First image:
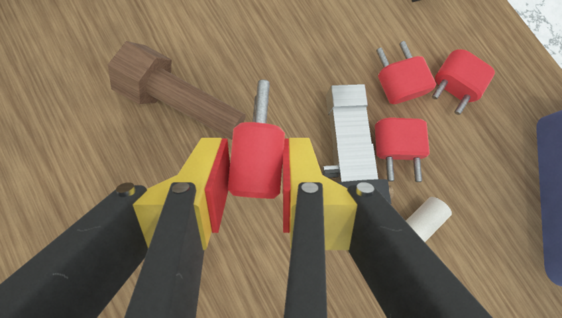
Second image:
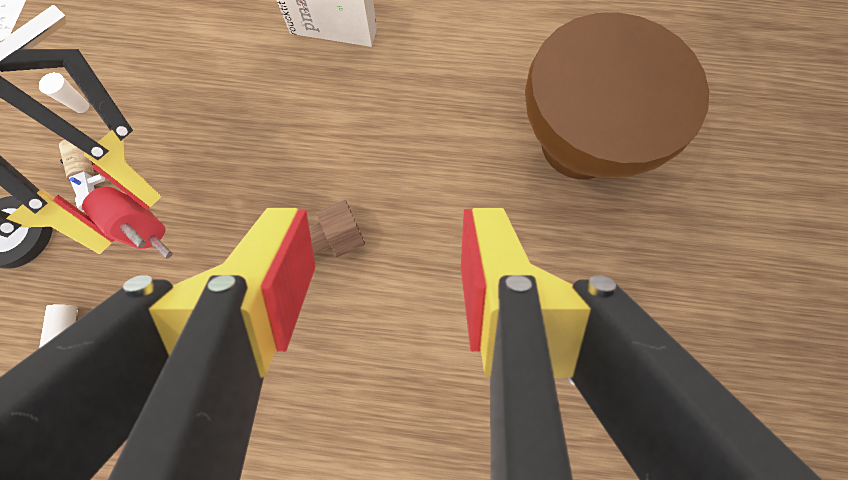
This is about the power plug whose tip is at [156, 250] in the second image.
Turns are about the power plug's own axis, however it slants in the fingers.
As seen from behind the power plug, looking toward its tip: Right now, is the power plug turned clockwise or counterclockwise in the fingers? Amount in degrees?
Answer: 8° clockwise
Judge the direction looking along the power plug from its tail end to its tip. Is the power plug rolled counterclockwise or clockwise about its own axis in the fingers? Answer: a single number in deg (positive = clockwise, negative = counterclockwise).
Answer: 8
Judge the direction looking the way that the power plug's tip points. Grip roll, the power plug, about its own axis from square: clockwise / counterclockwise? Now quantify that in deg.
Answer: 8° clockwise
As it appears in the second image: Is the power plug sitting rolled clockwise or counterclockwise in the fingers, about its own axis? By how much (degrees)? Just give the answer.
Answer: 8° counterclockwise
